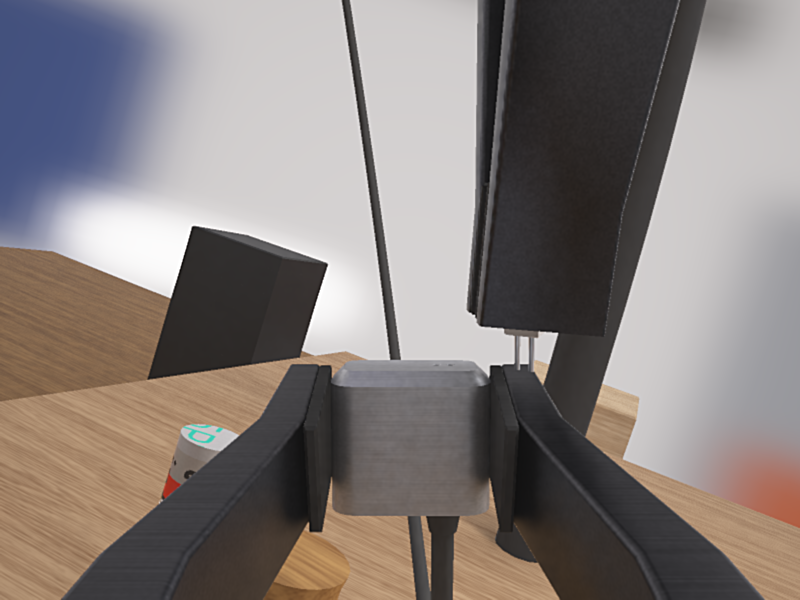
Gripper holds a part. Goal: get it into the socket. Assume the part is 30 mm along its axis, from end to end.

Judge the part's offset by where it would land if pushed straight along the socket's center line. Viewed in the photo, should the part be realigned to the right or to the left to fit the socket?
Left
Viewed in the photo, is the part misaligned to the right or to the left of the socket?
Right
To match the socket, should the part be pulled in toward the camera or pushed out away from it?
Pushed out
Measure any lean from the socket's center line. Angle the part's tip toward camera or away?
toward
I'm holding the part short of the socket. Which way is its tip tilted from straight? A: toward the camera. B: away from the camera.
B
